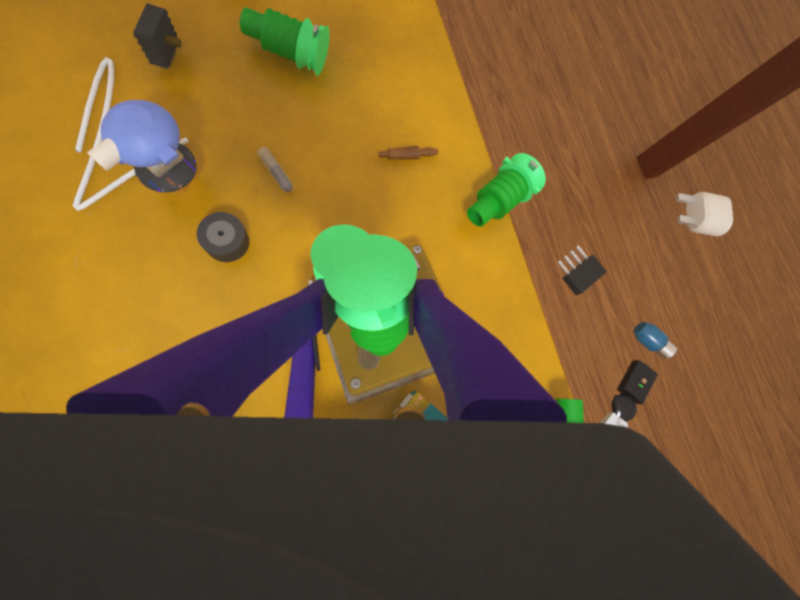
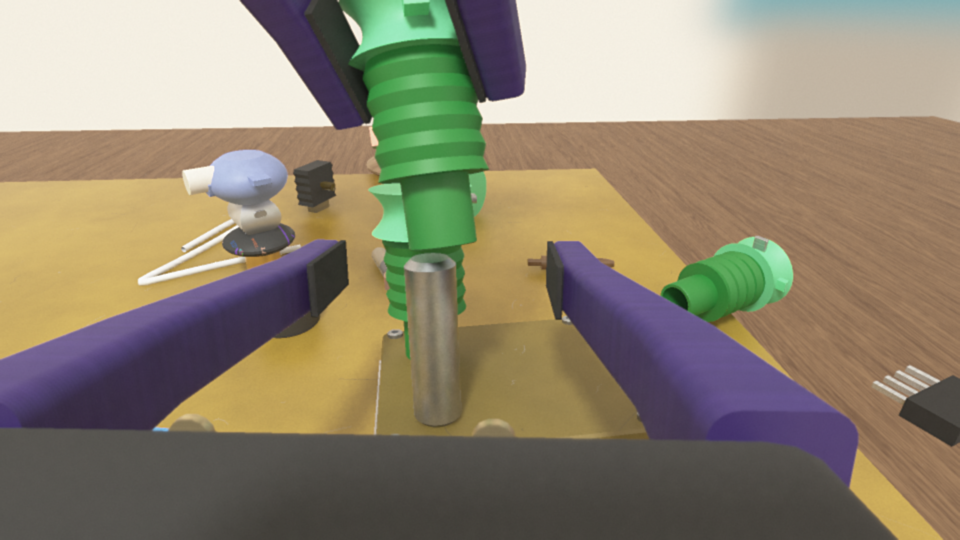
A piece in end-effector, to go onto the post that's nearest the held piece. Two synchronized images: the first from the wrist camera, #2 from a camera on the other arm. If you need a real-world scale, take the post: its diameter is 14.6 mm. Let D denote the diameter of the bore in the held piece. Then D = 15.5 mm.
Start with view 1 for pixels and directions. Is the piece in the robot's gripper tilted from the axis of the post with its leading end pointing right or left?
Right

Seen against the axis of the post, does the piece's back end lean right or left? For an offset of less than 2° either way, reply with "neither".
Left

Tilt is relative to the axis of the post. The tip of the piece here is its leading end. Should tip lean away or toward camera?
away

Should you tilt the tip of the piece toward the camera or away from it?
away

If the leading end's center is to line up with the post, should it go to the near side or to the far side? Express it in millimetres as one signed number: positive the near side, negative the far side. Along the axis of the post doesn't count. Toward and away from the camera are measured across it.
-2

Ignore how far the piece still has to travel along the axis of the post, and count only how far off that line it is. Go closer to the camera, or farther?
Farther.

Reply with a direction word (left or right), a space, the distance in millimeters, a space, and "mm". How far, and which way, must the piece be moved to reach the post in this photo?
left 5 mm

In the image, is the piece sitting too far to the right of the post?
Yes
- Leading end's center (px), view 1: (381, 339)
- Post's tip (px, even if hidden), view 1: (372, 337)
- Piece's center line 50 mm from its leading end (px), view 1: (373, 290)
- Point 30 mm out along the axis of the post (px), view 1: (374, 319)
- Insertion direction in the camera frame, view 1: [-0.11, 0.37, 0.92]
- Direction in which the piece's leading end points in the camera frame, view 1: [0.03, 0.51, 0.86]
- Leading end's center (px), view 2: (443, 245)
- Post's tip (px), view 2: (429, 258)
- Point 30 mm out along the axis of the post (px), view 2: (423, 149)
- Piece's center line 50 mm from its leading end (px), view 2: (418, 58)
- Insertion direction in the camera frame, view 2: [0.03, 0.96, 0.28]
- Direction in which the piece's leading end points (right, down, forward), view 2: [0.13, 0.99, 0.11]
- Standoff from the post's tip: 4 mm
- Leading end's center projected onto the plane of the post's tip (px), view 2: (444, 260)
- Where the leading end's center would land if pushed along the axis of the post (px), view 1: (381, 342)

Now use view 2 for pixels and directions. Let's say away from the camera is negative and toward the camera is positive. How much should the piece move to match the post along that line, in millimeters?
-4 mm
